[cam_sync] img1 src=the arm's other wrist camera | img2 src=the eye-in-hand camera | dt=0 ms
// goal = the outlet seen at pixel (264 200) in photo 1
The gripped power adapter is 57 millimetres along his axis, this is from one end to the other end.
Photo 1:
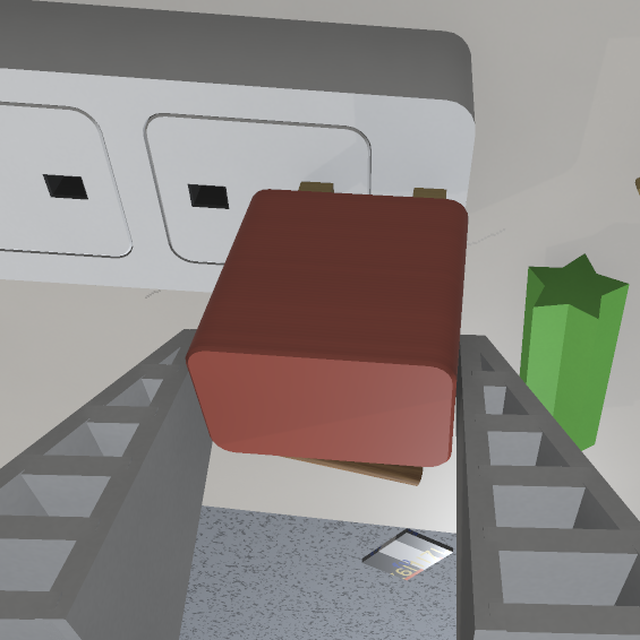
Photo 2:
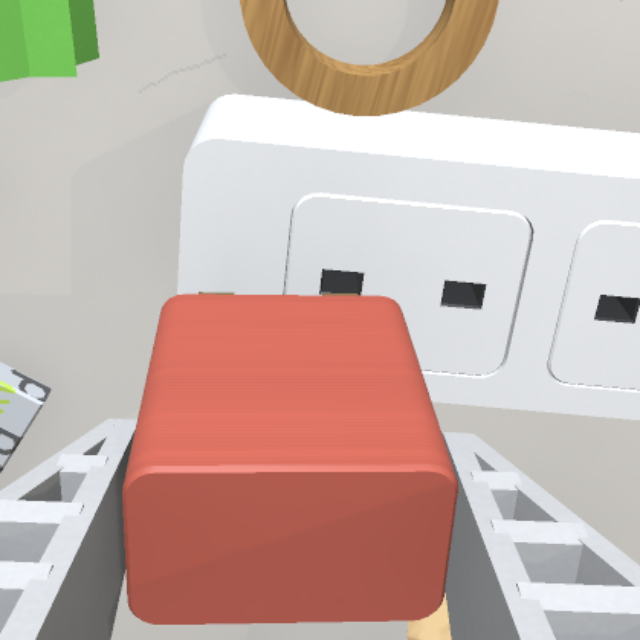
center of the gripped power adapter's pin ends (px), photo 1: [374, 192]
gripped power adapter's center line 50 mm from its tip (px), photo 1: [332, 377]
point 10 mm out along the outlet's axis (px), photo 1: [255, 230]
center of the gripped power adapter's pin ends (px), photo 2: [278, 301]
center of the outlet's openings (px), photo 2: [402, 289]
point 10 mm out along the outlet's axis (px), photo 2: [408, 318]
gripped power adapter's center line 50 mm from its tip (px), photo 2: [288, 504]
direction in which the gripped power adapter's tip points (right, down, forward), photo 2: [-0.05, -0.36, 0.93]
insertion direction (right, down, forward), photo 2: [0.01, -0.35, 0.94]
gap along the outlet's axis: 1.1 mm
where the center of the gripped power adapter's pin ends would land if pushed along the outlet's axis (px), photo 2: [278, 298]
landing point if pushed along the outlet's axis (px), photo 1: [374, 189]
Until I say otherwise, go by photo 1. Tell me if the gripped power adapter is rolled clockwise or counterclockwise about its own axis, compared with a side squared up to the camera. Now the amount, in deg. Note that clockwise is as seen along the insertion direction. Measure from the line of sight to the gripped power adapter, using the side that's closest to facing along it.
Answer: counterclockwise, 13°
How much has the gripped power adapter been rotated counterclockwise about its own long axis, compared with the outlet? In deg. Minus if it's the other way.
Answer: 3
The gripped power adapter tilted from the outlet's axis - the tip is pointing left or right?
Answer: right
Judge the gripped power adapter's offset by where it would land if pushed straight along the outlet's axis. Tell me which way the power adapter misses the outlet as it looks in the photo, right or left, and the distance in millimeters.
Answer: Right, 20.7 millimeters
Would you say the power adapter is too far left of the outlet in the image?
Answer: No
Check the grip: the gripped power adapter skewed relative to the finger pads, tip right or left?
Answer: right
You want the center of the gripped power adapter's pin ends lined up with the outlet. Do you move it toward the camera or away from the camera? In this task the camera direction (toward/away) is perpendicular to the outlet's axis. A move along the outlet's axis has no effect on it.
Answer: away
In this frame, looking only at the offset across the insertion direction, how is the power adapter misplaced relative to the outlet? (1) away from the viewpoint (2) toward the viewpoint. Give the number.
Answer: 2
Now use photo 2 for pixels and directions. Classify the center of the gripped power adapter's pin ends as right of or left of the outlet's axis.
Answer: left
